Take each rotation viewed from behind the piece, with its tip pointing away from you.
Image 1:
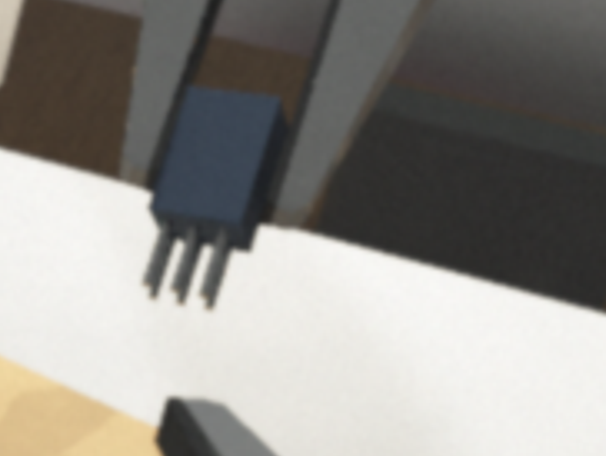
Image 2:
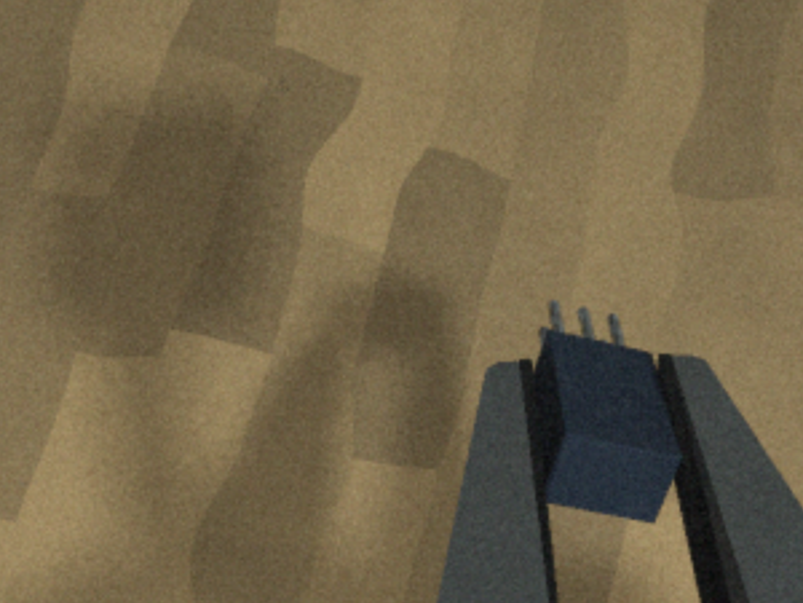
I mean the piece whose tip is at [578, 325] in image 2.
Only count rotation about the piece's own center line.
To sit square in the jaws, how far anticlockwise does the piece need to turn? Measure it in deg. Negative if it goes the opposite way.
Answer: 17
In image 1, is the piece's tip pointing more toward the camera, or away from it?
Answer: toward
